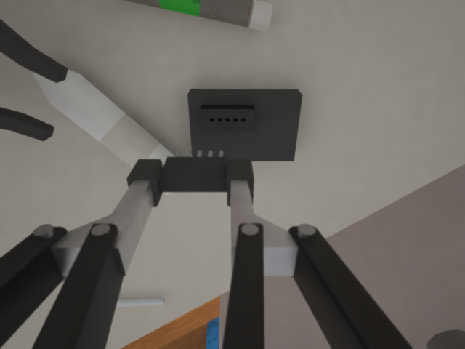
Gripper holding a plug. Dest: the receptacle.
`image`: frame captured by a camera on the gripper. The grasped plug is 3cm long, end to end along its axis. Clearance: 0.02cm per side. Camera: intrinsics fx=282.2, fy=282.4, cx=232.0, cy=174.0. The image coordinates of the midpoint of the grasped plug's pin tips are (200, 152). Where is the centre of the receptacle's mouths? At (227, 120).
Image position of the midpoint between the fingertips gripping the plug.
(195, 173)
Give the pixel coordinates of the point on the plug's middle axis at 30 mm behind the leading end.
(192, 185)
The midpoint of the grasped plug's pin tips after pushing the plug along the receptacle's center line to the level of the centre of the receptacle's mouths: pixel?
(207, 117)
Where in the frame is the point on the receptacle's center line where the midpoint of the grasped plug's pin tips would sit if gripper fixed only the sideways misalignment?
(226, 155)
